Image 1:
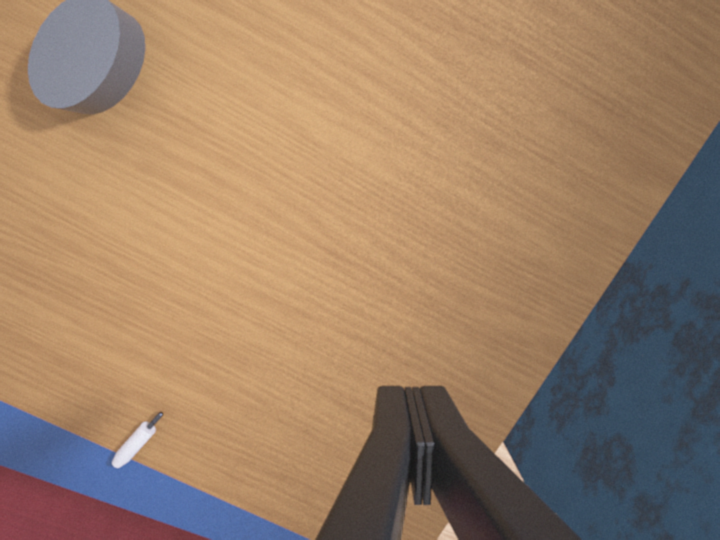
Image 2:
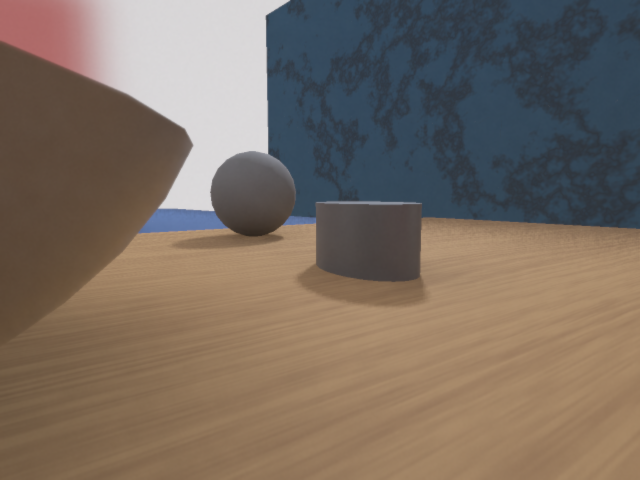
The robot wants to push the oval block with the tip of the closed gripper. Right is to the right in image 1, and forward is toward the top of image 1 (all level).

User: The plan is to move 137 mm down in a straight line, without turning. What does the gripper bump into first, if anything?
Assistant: Nothing
